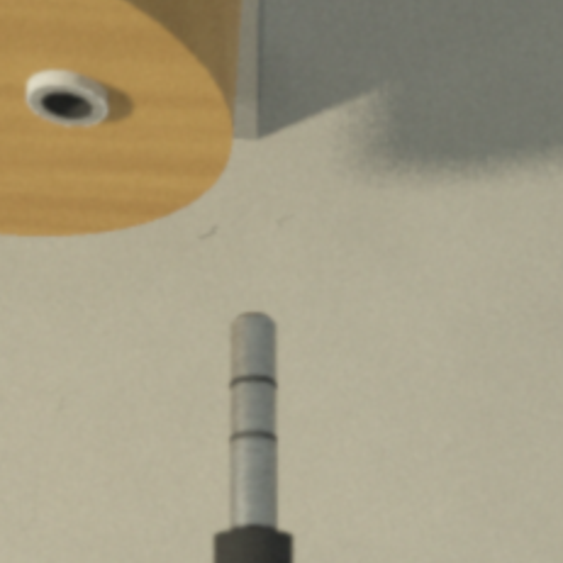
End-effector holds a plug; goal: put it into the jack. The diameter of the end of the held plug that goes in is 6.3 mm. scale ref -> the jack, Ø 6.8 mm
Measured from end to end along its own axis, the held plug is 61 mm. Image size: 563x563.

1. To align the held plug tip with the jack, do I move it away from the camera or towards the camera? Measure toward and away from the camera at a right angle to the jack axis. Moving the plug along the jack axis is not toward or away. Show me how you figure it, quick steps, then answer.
Tip at (253, 318), jack at (67, 105)
Gap along the axis ≈ 23.4 mm
Pushed straight in, it lands at (264, 149)
Its miss has a component of 19.8 px away from the camera
Scale that way ≈ 3.82 px/mm
Offset = 19.8 / 3.82 = 5.2 mm
Answer: Towards
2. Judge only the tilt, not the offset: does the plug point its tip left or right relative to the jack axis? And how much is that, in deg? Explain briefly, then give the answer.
Tip at (253, 318)
30 mm back along its center line: (253, 536)
If it were straight, that would be at (238, 538)
The difference has a component of 13.5 px right
At about 7.48 px/mm, that's 13.5 / 7.48 = 1.8 mm
Its rear end leans asin(1.8 / 30) = 3° that way, so its tip points left
Answer: 3° left
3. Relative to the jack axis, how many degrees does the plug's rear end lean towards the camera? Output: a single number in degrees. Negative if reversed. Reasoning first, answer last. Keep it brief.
If it were straight, the plug would be seen about 71° from end-on
It's seen about 67° from end-on
Its rear end leans 71 - 67 = 4° towards the camera, so its tip points away from the camera
Answer: 4
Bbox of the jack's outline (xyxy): [40, 90, 93, 119]
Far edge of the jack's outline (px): (68, 118)
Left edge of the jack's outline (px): (40, 102)
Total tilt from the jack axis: 5°
